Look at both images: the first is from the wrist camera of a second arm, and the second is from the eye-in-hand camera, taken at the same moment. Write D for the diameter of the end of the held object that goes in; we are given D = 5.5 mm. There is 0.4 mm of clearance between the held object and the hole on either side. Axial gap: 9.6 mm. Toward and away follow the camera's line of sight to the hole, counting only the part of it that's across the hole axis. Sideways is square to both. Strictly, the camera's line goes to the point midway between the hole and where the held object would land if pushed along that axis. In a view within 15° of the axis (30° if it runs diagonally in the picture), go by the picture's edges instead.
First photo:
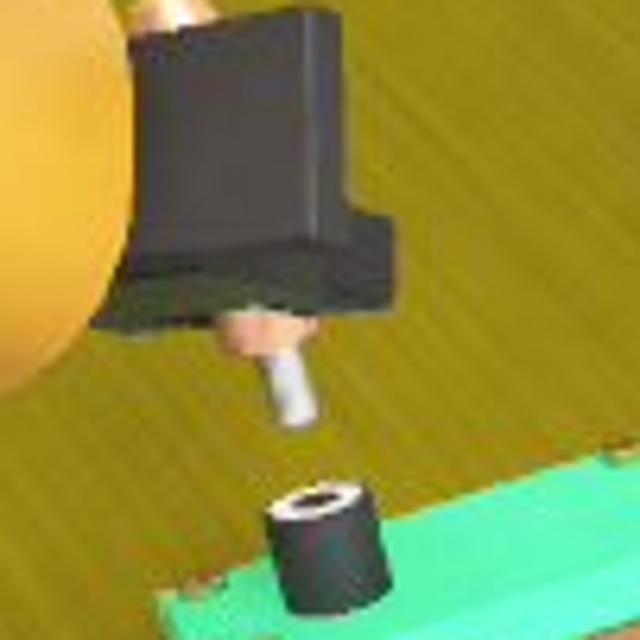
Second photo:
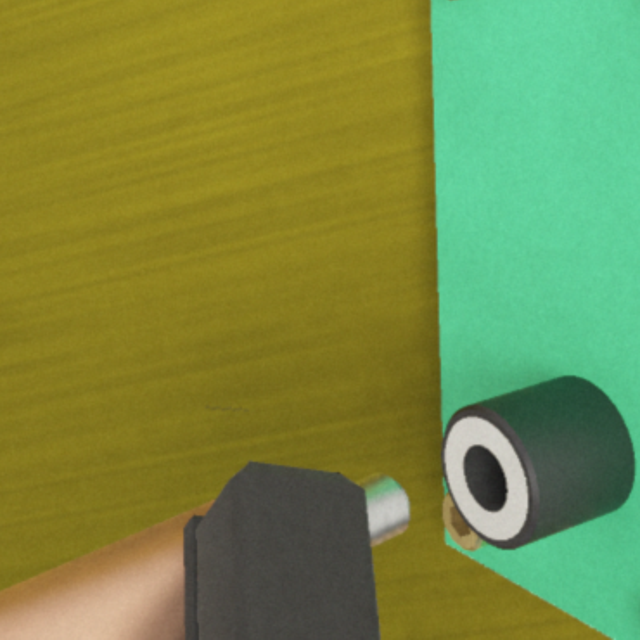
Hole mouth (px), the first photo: x=315, y=501
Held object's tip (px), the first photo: x=298, y=421
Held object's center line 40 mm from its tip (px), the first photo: x=195, y=97
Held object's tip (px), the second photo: x=395, y=499
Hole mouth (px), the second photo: x=485, y=478
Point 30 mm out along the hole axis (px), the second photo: x=195, y=578
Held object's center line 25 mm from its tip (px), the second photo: x=149, y=613
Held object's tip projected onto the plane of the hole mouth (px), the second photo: x=480, y=470
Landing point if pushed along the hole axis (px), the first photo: x=318, y=498
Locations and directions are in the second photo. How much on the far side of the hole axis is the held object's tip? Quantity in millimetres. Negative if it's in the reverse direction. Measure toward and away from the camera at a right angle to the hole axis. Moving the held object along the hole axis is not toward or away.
0.3
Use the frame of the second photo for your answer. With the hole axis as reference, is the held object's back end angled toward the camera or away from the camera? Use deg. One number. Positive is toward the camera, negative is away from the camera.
0
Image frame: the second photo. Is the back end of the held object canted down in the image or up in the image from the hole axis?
Down
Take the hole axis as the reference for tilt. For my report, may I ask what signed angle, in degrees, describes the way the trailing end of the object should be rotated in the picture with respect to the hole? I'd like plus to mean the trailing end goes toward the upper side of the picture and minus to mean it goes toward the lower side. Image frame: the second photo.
+5°
